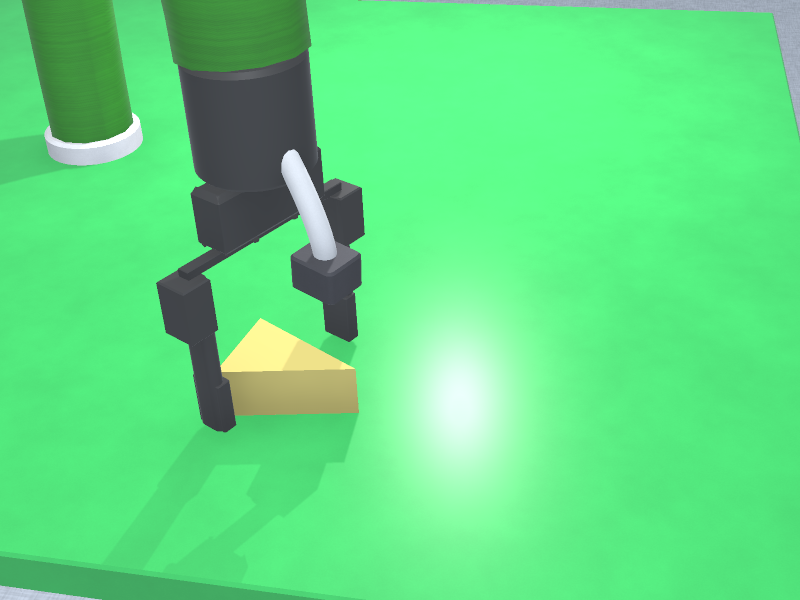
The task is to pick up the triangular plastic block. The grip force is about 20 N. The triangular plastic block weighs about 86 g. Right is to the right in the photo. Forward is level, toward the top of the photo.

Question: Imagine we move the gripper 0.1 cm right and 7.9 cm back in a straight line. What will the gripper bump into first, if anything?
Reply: The triangular plastic block
